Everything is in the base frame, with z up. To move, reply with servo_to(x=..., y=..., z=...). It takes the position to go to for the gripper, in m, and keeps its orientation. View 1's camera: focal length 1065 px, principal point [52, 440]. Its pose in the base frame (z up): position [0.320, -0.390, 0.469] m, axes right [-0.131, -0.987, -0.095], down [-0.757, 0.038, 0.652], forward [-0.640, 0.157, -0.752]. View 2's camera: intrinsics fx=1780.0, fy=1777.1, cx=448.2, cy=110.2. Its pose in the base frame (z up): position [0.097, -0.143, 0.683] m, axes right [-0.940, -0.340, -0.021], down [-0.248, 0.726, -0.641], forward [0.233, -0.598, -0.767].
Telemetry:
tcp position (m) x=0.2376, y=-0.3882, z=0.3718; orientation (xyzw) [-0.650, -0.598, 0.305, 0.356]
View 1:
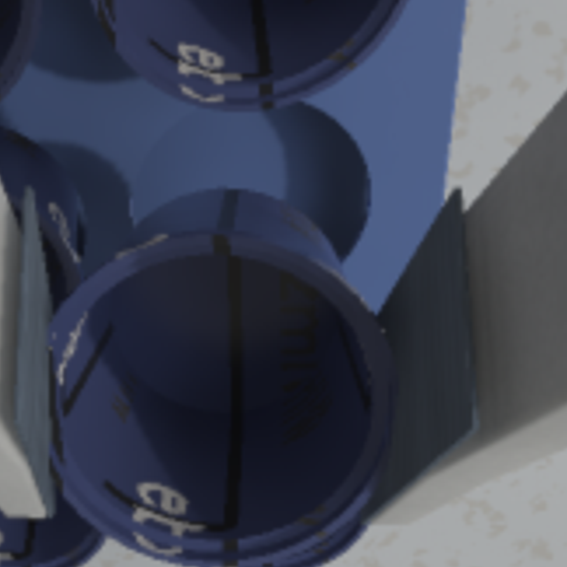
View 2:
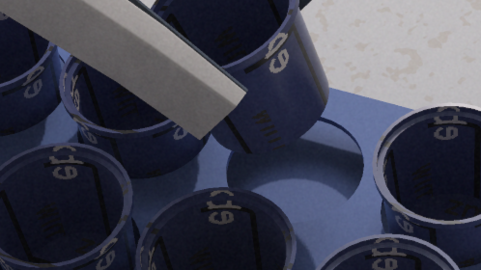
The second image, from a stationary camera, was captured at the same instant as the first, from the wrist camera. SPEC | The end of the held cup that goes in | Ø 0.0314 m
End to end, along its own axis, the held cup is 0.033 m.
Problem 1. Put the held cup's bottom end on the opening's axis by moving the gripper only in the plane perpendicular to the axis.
servo_to(x=0.2355, y=-0.3929, z=0.3718)
